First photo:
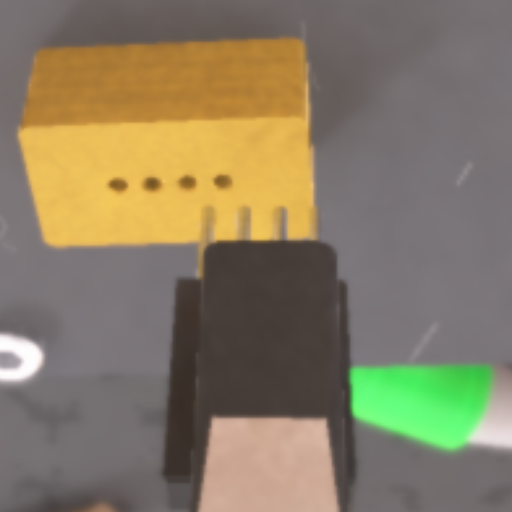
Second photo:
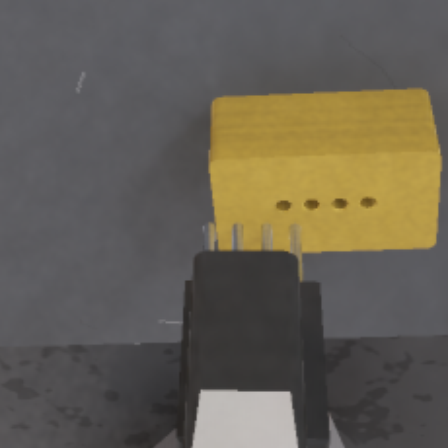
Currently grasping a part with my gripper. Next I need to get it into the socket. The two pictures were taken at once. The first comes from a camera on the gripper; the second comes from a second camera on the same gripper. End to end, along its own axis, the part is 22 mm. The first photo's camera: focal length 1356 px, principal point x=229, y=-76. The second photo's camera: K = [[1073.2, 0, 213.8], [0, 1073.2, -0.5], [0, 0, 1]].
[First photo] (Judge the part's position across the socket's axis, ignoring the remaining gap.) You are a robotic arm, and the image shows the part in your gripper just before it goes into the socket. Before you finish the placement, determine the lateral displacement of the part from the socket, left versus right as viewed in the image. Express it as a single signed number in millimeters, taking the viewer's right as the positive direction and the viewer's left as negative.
+6.7 mm

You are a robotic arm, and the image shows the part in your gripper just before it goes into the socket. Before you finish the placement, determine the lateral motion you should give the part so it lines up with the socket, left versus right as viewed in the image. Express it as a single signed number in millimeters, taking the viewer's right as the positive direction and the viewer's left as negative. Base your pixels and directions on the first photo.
-6.7 mm

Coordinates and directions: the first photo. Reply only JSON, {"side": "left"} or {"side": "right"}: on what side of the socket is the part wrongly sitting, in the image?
{"side": "right"}

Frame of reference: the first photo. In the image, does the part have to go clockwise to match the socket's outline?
No.

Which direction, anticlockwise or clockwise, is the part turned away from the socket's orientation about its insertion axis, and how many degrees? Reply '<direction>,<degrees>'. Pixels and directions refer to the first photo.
clockwise,4
